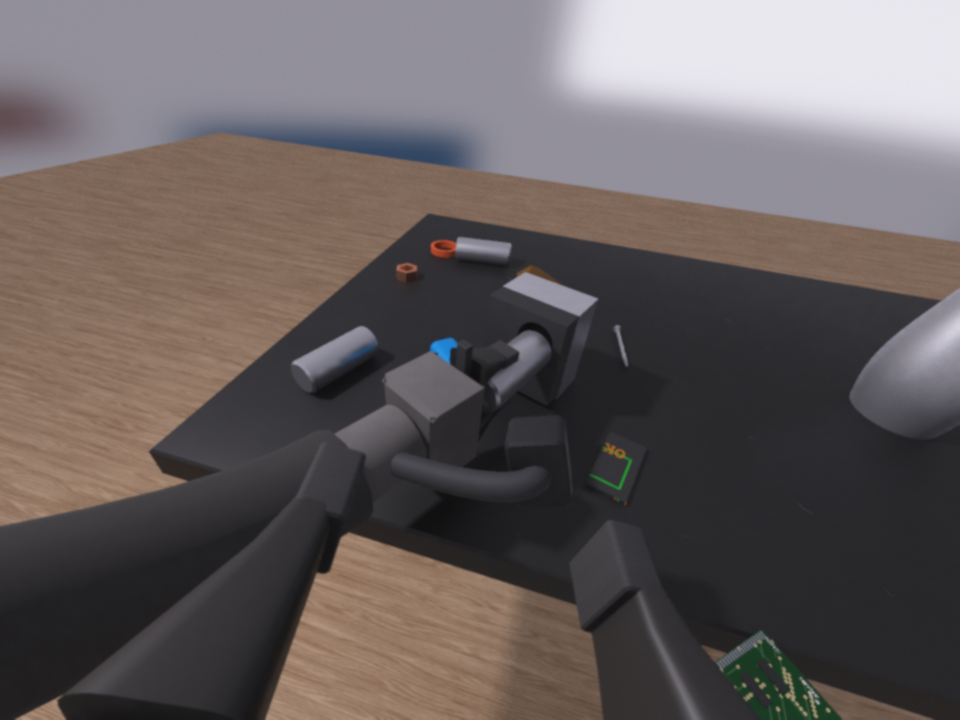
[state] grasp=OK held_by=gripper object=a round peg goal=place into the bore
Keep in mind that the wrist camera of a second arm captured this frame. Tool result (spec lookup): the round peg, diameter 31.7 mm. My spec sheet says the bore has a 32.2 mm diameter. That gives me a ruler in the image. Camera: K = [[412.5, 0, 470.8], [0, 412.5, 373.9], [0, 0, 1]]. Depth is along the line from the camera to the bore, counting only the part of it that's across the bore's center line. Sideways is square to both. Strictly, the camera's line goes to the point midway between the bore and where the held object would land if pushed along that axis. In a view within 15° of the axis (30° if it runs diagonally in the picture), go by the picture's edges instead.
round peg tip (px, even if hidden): (534, 348)
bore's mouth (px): (534, 340)
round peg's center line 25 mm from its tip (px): (518, 361)
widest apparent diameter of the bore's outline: 39 px
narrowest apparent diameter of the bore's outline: 31 px
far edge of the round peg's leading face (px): (524, 356)
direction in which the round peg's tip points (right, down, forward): [0.59, -0.45, 0.67]
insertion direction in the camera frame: [0.59, -0.48, 0.65]
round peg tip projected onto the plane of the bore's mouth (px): (538, 344)

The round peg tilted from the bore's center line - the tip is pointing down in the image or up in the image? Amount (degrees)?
1 degree down
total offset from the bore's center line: 4.5 mm
